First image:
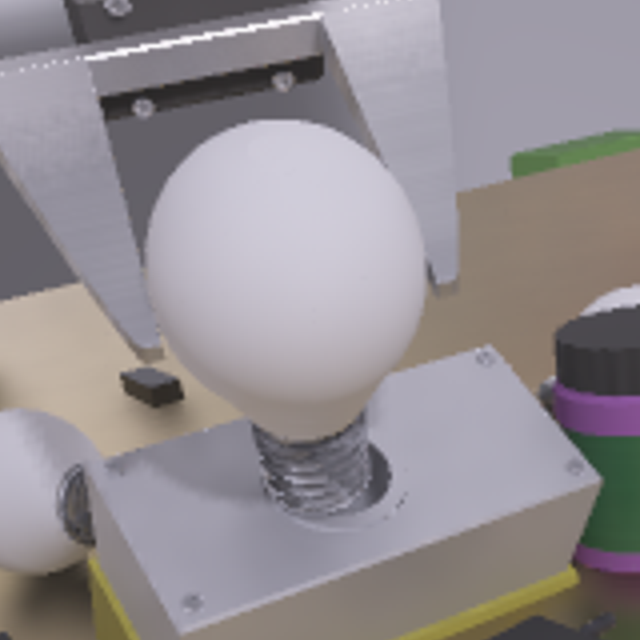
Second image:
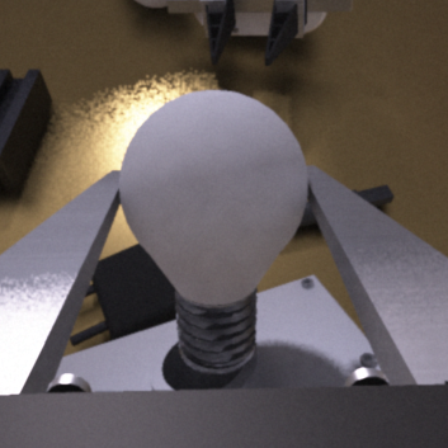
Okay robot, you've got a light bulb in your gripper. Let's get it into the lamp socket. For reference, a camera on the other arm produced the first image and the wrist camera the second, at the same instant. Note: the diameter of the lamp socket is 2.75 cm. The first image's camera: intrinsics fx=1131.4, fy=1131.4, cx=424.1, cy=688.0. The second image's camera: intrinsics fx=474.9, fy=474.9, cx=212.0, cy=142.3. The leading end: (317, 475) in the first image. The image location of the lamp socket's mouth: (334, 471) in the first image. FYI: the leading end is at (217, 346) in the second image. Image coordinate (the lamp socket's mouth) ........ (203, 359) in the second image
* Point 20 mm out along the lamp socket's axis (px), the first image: (341, 409)
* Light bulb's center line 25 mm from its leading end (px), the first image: (306, 398)
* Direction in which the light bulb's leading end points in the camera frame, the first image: [0.02, 0.50, 0.86]
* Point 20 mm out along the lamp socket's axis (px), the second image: (190, 308)
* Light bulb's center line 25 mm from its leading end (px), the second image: (215, 280)
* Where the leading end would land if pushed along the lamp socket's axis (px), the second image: (218, 351)
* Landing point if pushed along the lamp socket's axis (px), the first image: (316, 481)
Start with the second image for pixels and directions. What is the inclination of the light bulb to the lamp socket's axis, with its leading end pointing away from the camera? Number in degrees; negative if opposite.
2
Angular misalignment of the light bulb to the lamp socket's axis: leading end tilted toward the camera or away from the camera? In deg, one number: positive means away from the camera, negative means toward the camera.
2
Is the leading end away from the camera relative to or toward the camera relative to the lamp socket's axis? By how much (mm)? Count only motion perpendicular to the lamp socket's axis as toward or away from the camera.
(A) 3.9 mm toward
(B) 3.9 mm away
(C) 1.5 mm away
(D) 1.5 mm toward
C
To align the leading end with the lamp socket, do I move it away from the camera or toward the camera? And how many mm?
Toward, 1.5 mm
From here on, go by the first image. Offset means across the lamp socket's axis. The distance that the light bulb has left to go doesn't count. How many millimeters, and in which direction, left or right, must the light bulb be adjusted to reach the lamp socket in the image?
3.9 mm, right
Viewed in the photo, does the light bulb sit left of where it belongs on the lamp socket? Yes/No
Yes
